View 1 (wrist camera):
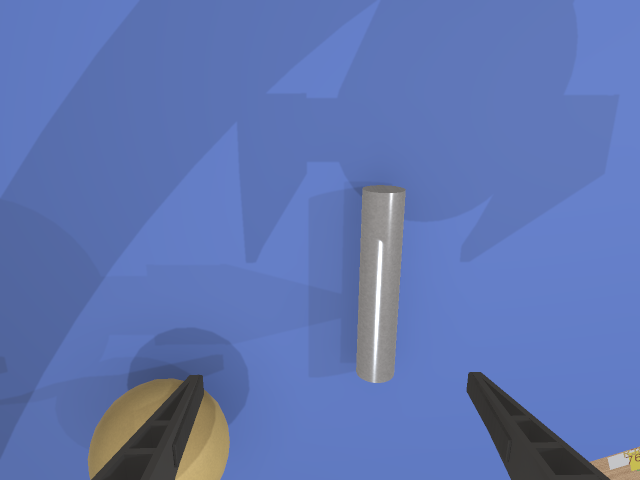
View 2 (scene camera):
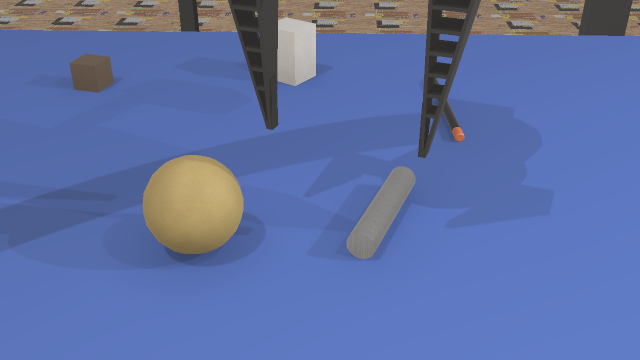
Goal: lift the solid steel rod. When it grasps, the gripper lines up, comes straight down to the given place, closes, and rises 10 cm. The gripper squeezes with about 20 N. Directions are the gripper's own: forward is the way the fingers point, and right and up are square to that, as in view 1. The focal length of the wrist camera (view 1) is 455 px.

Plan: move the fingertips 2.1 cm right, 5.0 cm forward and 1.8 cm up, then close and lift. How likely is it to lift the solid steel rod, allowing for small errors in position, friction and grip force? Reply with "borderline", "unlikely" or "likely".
borderline

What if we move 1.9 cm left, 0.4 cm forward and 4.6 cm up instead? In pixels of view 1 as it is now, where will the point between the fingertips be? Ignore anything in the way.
(281, 257)
